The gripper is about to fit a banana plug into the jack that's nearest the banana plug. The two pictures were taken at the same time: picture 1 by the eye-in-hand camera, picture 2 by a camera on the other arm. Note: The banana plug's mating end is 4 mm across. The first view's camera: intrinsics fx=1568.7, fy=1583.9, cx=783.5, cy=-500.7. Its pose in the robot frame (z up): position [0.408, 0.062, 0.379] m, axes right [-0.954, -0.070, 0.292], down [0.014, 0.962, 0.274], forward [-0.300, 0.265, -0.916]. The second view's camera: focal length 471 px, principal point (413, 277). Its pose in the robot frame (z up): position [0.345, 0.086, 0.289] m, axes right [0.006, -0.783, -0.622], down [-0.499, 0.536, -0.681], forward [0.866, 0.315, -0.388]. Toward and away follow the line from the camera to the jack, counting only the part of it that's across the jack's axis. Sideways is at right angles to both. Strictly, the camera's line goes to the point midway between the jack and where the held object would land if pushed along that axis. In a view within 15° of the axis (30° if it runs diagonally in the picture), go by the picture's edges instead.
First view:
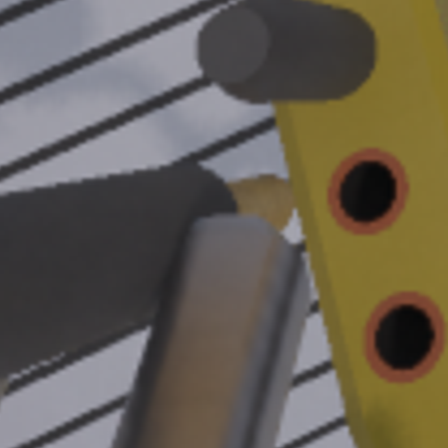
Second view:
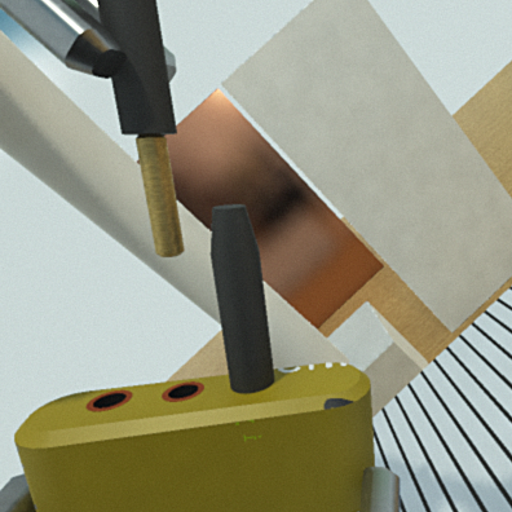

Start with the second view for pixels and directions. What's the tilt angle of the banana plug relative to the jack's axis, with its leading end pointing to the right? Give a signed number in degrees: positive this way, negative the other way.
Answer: 0
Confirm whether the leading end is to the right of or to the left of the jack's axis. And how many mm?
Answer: 1.7 mm right
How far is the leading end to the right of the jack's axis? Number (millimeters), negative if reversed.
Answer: +1.7
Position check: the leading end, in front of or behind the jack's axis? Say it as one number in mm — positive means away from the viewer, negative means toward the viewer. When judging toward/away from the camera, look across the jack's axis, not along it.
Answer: +1.6
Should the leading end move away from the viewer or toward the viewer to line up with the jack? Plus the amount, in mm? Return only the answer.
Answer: 1.6 mm toward
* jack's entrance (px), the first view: (368, 191)
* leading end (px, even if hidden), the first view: (266, 206)
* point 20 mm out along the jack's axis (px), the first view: (309, 210)
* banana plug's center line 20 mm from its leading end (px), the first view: (162, 236)
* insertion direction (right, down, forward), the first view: [-0.05, 0.35, 0.94]
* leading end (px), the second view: (171, 255)
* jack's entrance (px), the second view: (183, 391)
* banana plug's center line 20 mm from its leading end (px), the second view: (147, 119)
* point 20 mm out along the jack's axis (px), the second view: (161, 274)
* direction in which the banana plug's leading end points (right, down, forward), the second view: [0.03, 0.96, 0.27]
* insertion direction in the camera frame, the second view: [0.02, 0.96, 0.29]
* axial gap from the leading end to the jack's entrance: 22.4 mm
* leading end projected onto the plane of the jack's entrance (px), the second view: (193, 384)
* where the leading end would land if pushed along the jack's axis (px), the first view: (339, 186)
